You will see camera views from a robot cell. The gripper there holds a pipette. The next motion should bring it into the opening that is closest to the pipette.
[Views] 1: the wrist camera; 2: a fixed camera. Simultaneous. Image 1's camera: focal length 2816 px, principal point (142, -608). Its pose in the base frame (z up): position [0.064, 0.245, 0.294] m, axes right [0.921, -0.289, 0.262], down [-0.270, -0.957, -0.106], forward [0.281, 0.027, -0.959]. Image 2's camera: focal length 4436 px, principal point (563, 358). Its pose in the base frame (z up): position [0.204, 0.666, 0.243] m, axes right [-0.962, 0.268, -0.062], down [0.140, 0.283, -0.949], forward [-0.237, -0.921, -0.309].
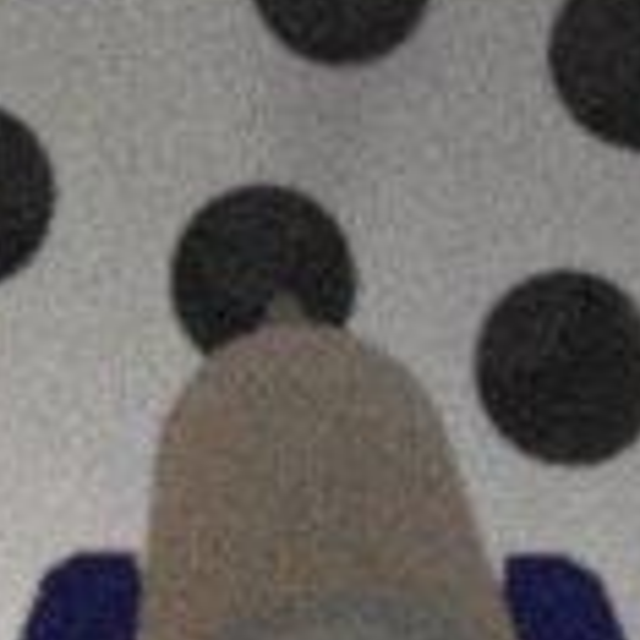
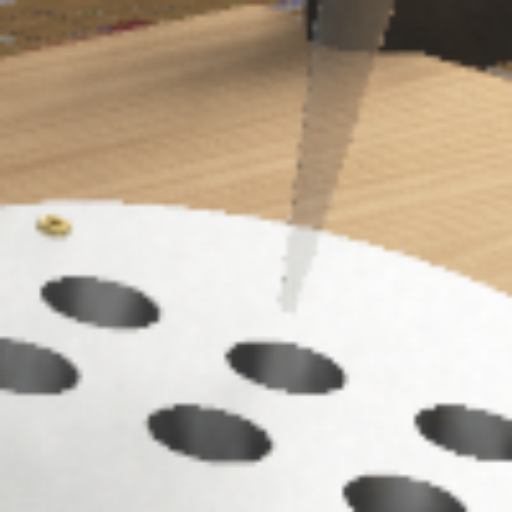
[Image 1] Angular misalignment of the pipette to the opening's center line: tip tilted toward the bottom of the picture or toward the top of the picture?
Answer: Up
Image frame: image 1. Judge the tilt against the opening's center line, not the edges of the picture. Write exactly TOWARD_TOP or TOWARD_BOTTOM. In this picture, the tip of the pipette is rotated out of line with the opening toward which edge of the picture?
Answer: TOWARD_TOP
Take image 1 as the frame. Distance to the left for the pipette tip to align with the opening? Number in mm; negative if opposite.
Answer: 1
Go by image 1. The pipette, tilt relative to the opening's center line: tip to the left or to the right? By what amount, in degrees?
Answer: 0 deg
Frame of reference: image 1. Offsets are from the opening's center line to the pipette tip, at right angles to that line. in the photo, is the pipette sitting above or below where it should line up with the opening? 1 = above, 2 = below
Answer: 2
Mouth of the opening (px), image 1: (262, 281)
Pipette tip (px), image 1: (283, 307)
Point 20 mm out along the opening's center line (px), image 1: (267, 316)
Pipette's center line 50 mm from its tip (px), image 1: (304, 490)
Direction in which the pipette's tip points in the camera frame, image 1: [0.03, 0.12, 0.99]
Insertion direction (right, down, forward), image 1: [0.03, 0.19, 0.98]
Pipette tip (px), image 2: (286, 310)
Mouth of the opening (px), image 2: (286, 367)
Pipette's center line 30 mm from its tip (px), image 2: (341, 66)
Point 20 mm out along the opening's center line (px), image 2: (321, 210)
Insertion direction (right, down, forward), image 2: [-0.22, 0.89, 0.39]
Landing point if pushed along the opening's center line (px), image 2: (275, 360)
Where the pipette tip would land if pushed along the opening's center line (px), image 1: (281, 296)
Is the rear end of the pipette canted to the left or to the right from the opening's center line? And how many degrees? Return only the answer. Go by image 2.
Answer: 0 deg
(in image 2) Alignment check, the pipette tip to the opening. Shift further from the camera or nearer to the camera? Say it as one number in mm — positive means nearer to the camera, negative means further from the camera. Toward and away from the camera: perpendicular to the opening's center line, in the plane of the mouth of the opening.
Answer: 1
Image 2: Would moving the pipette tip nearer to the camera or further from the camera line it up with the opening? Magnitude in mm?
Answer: Nearer, 1 mm
